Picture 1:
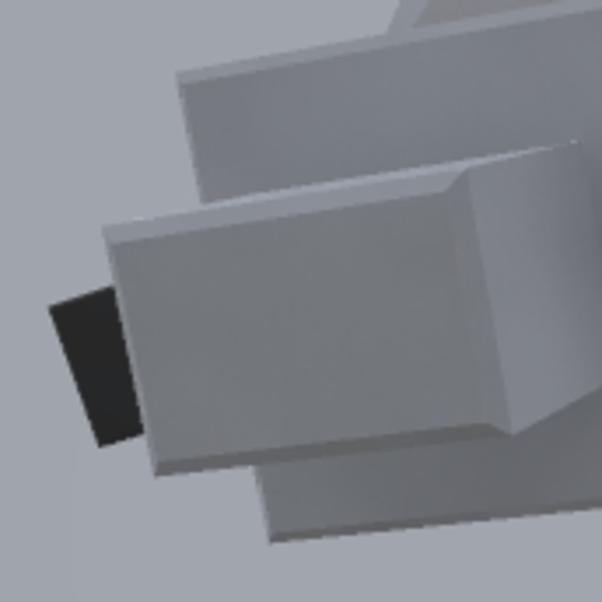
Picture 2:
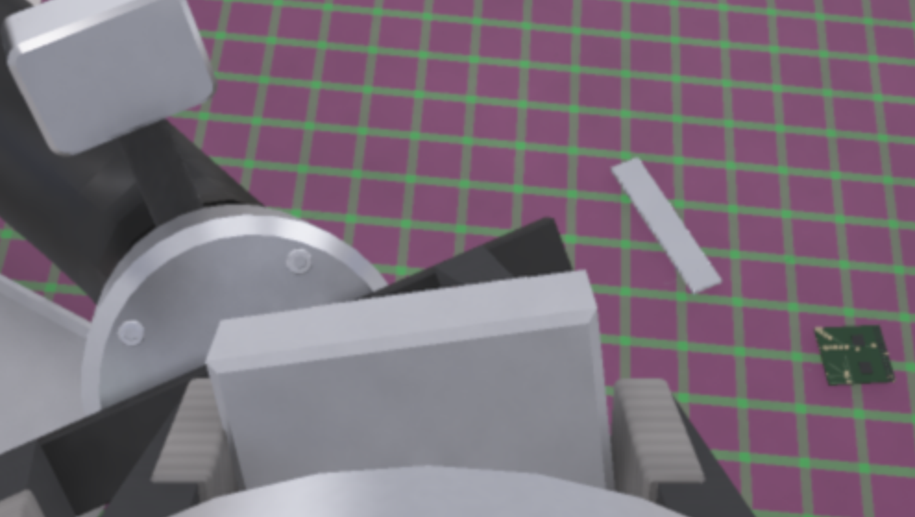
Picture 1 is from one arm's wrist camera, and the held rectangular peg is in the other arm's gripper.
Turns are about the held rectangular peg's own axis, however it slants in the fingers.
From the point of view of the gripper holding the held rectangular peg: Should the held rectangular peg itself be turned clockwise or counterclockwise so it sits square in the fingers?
clockwise
